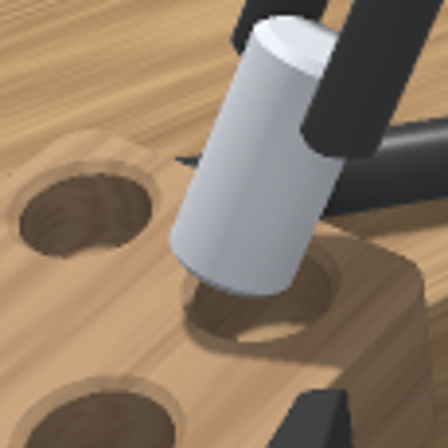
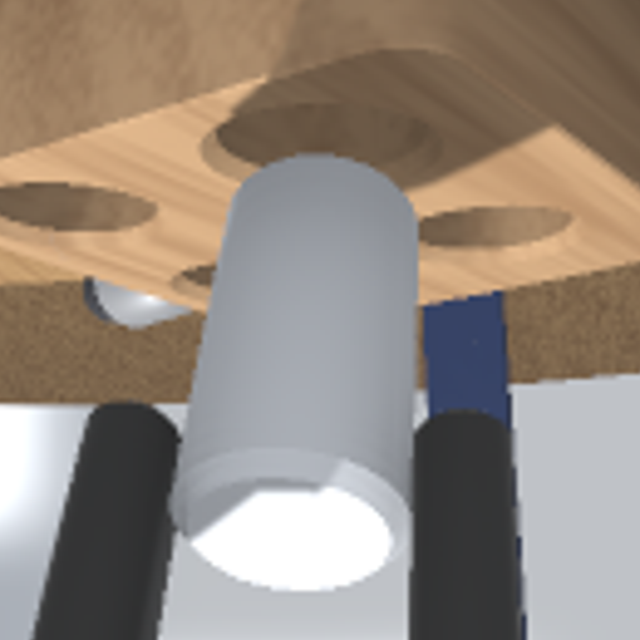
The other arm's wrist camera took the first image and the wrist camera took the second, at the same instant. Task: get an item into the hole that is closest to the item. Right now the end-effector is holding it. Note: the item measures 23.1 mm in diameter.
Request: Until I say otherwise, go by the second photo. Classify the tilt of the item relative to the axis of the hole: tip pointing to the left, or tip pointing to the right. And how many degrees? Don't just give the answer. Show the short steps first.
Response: Tip at x=323, y=219
30 mm back along its center line: x=302, y=410
If it were straight, that would be at x=330, y=467
The difference has a component of 24.9 px to the left
At about 9.26 px/mm, that's 24.9 / 9.26 = 2.7 mm
Its rear end leans asin(2.7 / 30) = 5° that way, so its tip points to the right
So: right, 5°
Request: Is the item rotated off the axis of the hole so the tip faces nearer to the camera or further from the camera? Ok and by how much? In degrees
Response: further, 31°
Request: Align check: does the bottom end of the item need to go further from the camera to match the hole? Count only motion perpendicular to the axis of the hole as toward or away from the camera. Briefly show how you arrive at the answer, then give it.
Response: The second photo: tip at x=323, y=219, hole at x=321, y=152
The first photo: tip at x=228, y=266, hole at x=261, y=285
Let g be the gap along the axis, d the offset away from the second photo's camera, and s the offset to the right in the second photo
s ≈ 0.1 mm
In the second photo it looks 8.1 mm out along the axis: 0.93 g + 0.37 d = 8.1
In the first photo it looks -5.2 mm across the axis (right is positive): -0.98 d + 0.17 s = -5.2
Solving: g = 6.6 mm, d = 5.3 mm
So: no
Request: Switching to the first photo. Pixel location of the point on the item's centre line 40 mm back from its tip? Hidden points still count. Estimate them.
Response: x=309, y=73
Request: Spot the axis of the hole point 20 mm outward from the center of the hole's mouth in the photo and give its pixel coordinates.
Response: x=246, y=201
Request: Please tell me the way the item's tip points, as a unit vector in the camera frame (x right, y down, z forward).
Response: [-0.43, 0.84, 0.32]
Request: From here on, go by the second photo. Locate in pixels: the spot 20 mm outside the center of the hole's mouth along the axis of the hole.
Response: x=325, y=316
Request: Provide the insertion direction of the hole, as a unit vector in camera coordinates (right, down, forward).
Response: [-0.05, -0.90, 0.44]
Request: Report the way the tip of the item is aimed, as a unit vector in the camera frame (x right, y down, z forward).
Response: [0.00, -0.55, 0.84]
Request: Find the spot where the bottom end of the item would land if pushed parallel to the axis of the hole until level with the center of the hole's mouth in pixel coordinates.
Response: x=322, y=168
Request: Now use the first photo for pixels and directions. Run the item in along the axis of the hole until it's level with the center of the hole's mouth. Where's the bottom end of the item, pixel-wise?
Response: x=233, y=294
